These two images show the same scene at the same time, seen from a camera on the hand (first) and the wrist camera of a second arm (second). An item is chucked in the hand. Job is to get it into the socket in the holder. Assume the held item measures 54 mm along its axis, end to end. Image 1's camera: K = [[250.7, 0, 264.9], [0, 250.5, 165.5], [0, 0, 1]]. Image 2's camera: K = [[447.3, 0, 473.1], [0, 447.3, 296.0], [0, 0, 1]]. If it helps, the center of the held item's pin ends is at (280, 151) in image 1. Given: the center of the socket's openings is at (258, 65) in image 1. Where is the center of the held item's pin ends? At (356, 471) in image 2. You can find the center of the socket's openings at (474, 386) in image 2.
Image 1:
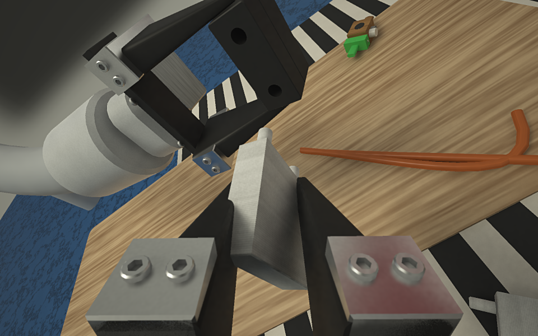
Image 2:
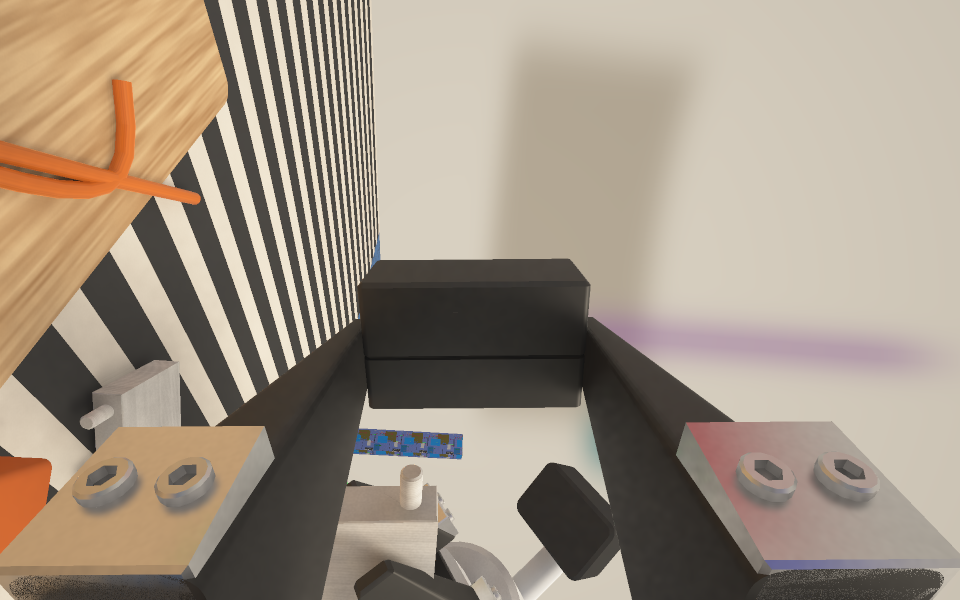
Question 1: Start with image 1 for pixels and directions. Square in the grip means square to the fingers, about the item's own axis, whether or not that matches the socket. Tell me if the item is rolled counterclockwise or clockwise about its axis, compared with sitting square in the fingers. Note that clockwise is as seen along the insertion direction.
counterclockwise
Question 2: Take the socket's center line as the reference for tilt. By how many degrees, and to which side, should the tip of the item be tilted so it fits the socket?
7° to the right
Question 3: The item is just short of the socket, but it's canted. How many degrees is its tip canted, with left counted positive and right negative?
+7°
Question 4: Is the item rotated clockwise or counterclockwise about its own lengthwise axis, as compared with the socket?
clockwise
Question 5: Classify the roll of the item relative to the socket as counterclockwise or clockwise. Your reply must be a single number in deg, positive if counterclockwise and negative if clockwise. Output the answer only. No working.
-5
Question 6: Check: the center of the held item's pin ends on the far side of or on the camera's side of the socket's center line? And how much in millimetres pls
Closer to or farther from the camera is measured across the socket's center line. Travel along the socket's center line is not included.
far side, 21.8 mm
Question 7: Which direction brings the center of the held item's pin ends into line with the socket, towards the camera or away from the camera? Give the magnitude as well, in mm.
towards, 21.8 mm
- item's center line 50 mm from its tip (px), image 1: (270, 264)
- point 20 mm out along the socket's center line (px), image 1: (245, 92)
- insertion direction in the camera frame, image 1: [0.23, -0.77, 0.59]
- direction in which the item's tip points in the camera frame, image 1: [0.10, -0.81, 0.58]
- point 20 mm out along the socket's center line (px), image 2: (475, 453)
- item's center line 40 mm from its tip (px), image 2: (359, 571)
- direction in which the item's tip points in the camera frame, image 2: [0.09, -0.91, -0.41]
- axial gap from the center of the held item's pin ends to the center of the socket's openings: 24.2 mm
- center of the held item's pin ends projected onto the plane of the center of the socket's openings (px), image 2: (347, 390)
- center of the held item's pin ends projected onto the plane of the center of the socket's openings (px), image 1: (289, 117)
